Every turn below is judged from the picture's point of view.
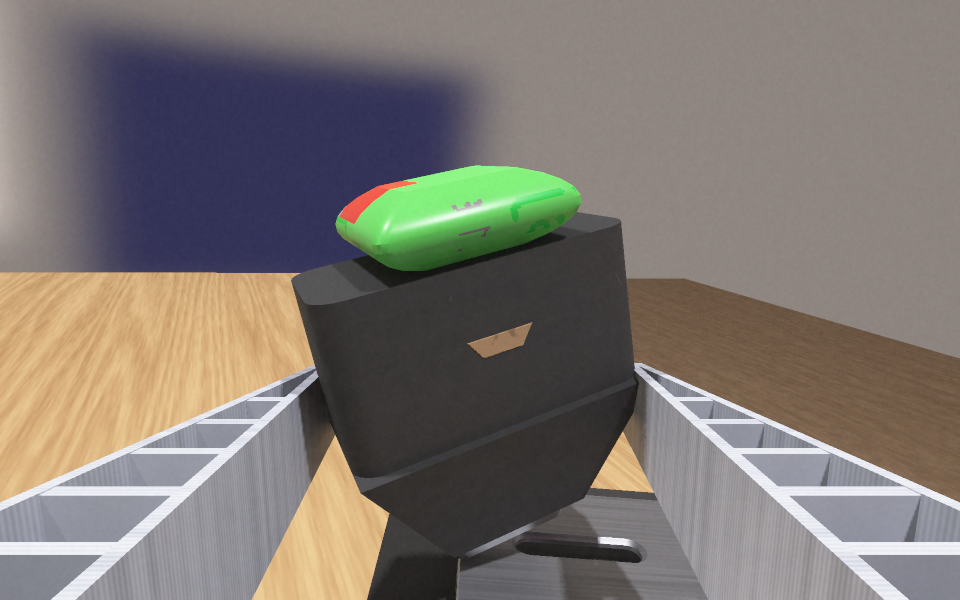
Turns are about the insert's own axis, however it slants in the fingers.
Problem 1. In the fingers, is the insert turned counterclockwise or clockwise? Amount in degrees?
Counterclockwise, 24°
